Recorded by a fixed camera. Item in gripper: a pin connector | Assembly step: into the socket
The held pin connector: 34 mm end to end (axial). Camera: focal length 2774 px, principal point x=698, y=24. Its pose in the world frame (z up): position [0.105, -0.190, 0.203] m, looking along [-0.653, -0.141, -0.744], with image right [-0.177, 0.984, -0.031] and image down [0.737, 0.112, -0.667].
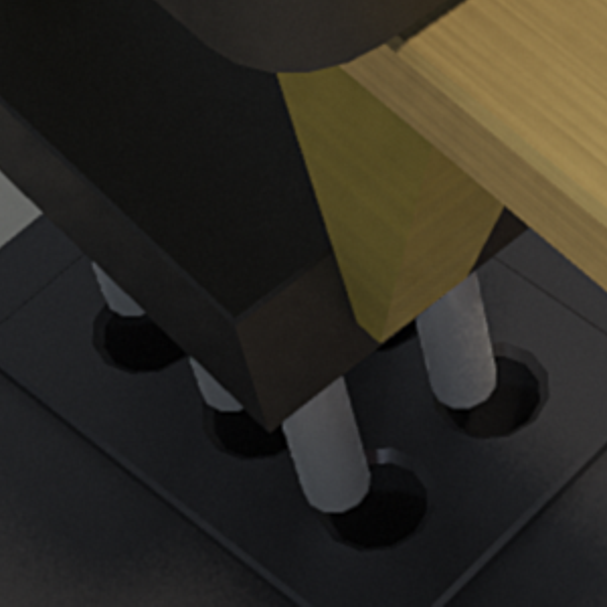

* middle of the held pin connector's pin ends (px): x=297, y=334
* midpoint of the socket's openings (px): x=318, y=358
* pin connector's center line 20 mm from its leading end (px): x=249, y=171
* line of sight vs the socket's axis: 36°
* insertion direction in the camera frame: [0.03, 0.67, 0.74]
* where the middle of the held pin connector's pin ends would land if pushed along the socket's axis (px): x=300, y=346
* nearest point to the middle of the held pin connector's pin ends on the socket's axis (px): x=315, y=346
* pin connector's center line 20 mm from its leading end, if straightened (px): x=257, y=164
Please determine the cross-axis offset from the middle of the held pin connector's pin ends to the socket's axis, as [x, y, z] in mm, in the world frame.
[0.8, 1.6, 0.0]
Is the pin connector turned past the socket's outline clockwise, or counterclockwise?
clockwise
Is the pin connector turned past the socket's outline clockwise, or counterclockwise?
clockwise
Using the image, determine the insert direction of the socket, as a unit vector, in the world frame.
[0.00, 0.00, -1.00]
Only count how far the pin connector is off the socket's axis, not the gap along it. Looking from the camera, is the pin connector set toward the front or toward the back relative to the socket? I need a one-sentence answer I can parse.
It is set toward the back.
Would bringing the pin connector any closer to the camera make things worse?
No
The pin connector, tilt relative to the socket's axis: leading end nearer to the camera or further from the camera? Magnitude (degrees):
1° further
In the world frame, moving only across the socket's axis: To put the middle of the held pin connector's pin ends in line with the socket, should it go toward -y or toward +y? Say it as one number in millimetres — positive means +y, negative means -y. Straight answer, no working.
2
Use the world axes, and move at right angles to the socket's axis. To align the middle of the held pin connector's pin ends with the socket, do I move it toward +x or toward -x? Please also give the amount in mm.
1 mm +x
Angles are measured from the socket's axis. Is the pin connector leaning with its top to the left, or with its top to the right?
Top to the left
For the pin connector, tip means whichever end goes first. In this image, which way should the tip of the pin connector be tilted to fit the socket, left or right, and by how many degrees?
Left, 2 degrees
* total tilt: 2°
